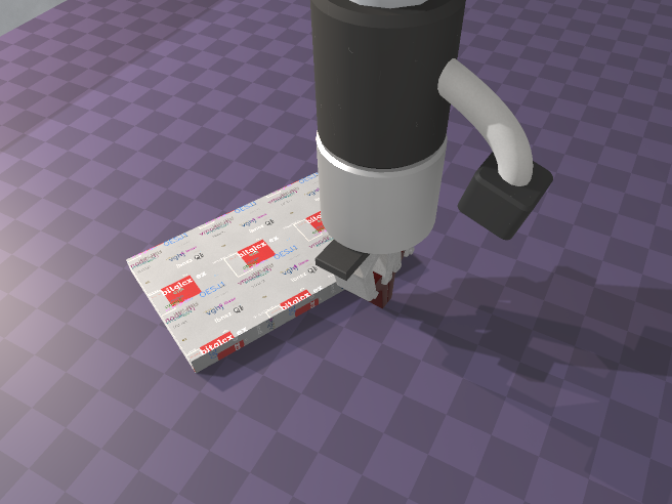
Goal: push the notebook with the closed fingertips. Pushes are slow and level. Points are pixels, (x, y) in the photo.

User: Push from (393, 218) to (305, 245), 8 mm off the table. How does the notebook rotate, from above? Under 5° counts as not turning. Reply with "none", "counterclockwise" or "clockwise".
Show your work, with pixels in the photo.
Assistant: In the photo, it goes mostly left.
The center of mass is at (263, 260).
The push's line passes through the center of mass.
Pushing left, through the center of mass, slides it with almost no turn.
Answer: none
